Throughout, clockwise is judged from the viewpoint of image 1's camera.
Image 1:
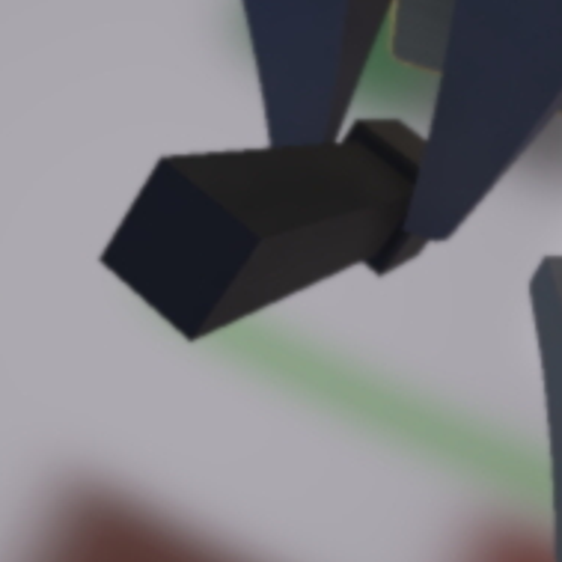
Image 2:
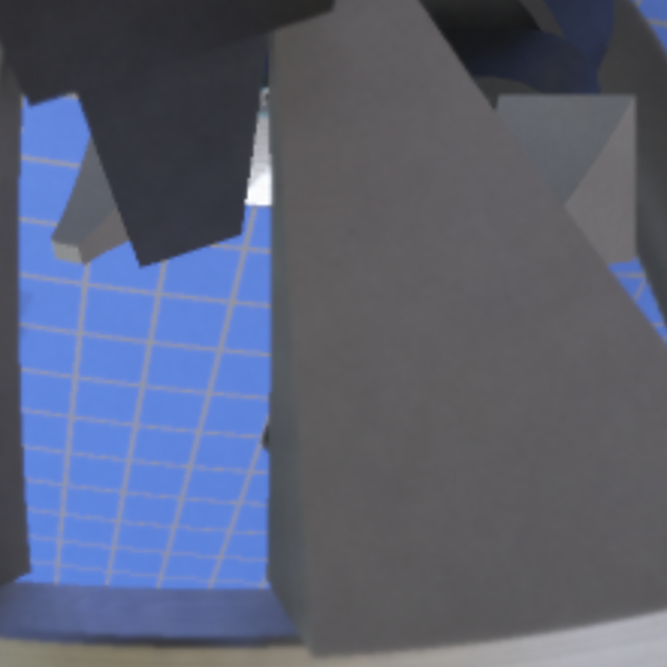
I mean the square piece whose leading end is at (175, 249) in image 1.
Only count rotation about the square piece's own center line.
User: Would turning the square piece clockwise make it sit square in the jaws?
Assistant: No
